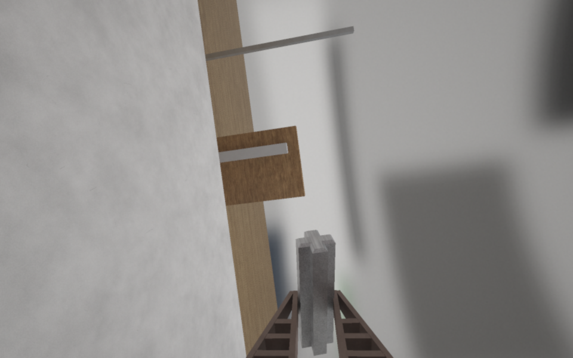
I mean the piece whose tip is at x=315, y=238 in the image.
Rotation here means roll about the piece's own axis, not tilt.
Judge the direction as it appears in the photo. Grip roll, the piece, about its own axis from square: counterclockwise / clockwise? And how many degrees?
12.1 degrees counterclockwise
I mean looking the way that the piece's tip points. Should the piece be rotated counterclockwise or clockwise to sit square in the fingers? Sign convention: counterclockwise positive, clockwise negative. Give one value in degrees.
12.1
